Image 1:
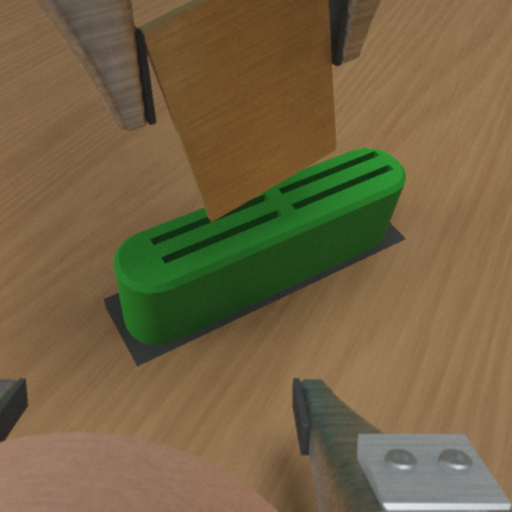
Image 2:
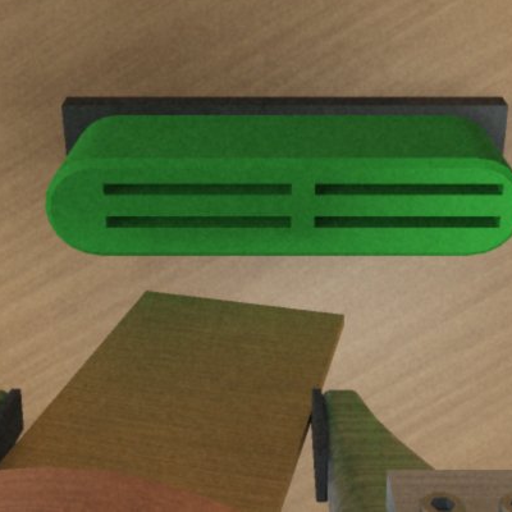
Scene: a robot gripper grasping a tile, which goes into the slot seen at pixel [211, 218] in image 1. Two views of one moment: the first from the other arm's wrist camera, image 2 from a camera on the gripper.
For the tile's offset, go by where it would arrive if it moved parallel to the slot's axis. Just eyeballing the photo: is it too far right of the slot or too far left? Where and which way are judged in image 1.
It's too far right.

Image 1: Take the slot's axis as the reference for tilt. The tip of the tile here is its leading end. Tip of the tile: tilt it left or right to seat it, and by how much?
Left by 13°

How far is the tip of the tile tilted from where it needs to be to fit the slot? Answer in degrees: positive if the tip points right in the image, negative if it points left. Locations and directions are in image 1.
+13°

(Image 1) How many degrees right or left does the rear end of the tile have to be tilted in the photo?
13° right.

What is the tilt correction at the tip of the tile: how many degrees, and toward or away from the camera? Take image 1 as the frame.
5° toward the camera

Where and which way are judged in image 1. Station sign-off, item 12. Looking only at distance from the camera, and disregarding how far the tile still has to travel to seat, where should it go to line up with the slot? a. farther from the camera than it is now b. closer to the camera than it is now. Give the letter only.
a
